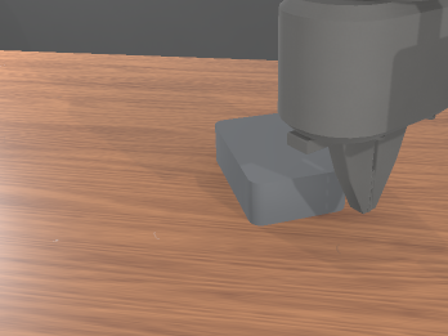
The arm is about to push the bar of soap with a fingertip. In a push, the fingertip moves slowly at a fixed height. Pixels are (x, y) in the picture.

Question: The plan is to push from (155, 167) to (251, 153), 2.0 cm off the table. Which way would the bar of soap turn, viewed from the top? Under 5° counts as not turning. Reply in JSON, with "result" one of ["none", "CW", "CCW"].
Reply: {"result": "none"}
